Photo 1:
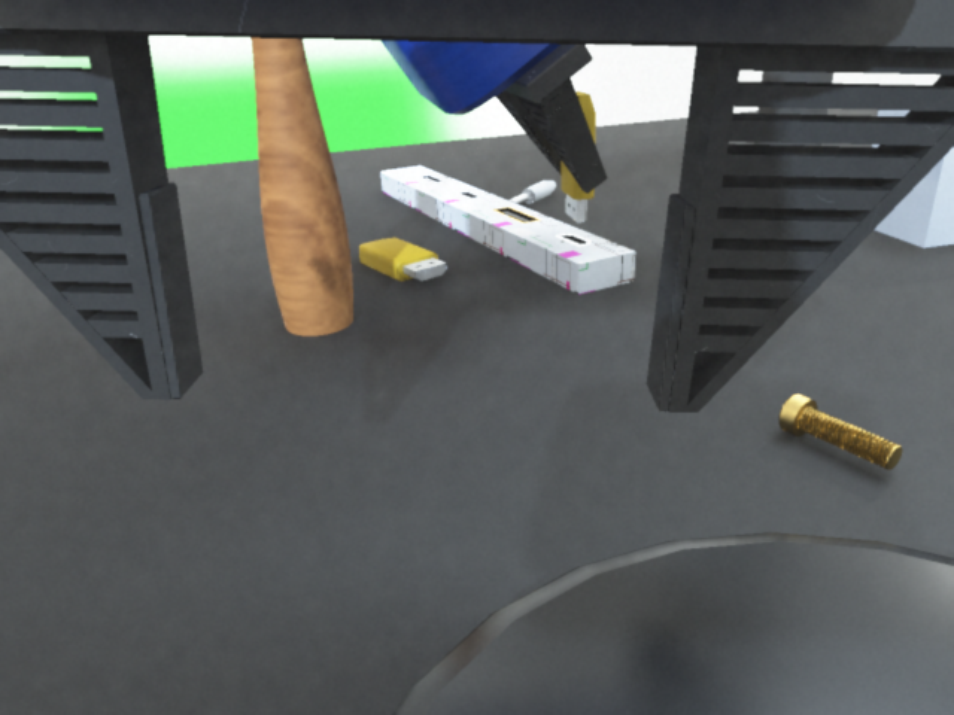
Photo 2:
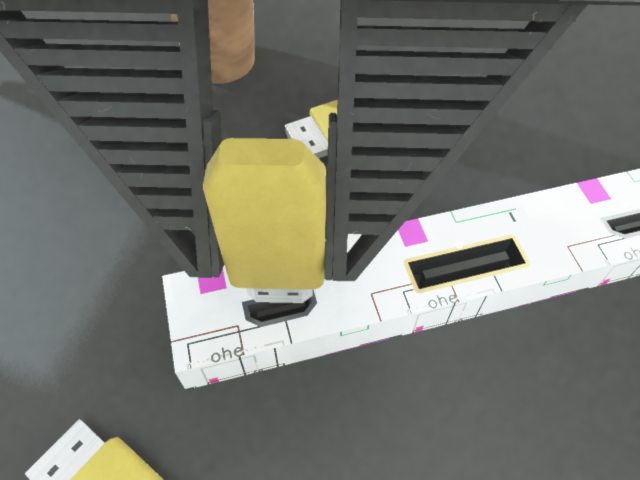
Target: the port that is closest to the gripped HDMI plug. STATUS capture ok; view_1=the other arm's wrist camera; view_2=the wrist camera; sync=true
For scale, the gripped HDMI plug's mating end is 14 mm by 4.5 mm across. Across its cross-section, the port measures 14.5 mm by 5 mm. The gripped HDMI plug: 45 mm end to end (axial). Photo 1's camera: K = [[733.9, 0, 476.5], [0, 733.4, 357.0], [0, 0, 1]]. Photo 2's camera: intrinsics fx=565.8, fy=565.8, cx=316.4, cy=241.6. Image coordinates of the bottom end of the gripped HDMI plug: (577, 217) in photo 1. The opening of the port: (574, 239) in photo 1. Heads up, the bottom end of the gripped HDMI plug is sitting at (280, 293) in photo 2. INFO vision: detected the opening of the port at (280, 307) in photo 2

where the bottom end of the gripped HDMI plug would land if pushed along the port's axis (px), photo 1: (576, 238)
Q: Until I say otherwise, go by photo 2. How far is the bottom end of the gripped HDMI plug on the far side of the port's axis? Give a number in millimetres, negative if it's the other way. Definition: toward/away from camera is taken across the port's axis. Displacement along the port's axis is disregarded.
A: -0.9
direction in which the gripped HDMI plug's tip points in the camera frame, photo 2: [0.01, 0.55, 0.84]
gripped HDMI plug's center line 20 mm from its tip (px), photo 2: (273, 243)
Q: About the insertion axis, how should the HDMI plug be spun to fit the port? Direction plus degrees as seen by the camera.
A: CCW 16°
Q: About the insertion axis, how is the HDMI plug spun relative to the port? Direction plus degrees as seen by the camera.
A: CW 16°
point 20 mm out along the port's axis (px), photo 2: (274, 262)
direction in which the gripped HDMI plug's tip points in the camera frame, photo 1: [0.05, 0.90, 0.43]
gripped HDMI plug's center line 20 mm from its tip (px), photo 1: (577, 164)
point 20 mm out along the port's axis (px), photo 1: (575, 187)
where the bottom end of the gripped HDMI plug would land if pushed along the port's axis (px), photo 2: (282, 310)
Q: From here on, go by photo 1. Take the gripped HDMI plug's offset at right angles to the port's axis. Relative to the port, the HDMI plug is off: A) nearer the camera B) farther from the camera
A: B
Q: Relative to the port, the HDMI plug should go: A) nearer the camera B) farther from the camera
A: A
